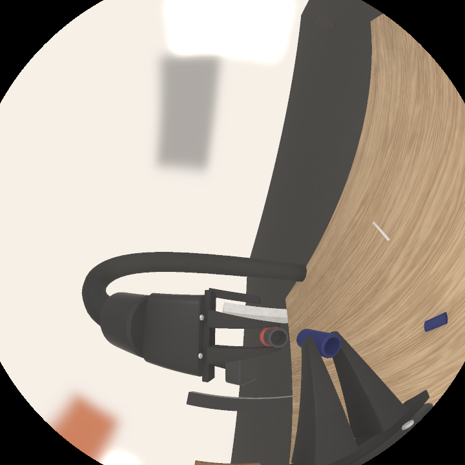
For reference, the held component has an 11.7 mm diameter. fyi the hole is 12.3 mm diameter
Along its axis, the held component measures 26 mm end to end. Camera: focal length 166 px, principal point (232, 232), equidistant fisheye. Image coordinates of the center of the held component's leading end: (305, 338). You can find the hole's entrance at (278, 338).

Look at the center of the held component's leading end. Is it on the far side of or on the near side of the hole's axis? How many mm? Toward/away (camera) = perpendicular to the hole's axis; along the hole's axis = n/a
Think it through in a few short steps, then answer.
Leading end at (305, 338), hole at (278, 338)
Gap along the axis ≈ 31.4 mm
Pushed straight in, it lands at (286, 336)
Its miss has a component of 6.8 px to the far side
Scale that way ≈ 1.25 px/mm
Offset = 6.8 / 1.25 = 5.4 mm
=> 5.4 mm to the far side
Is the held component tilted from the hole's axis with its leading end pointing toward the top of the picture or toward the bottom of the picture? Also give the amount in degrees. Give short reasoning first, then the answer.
Leading end at (305, 338)
20 mm back along its center line: (325, 344)
If it were straight, that would be at (324, 339)
The difference has a component of 4.8 px toward the bottom of the picture
At about 2.05 px/mm, that's 4.8 / 2.05 = 2.3 mm
Its tail end leans asin(2.3 / 20) = 7° that way, so its leading end points toward the top of the picture
=> 7 degrees up
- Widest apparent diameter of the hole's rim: 16 px
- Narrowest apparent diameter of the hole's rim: 15 px
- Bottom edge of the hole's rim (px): (276, 345)
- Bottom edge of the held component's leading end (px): (302, 347)
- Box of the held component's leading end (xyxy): [296, 328, 314, 347]
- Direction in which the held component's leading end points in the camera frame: [-0.07, 0.41, 0.91]
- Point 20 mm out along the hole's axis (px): (288, 339)
